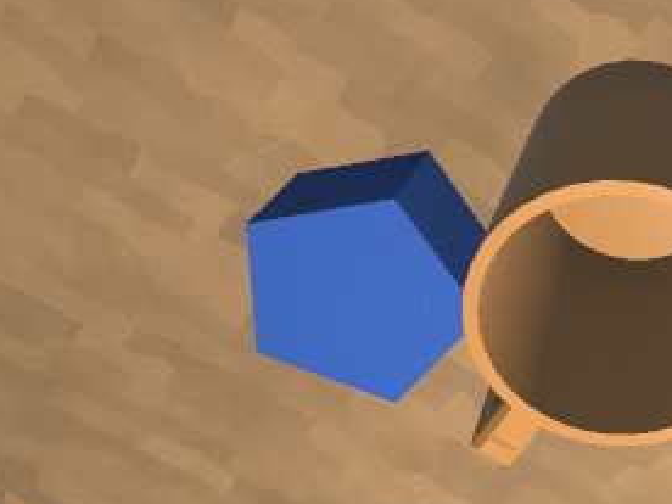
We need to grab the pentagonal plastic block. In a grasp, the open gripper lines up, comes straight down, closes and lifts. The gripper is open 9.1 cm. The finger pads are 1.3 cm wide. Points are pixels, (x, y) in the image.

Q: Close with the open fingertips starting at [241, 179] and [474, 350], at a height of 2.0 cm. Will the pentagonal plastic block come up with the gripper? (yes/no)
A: yes
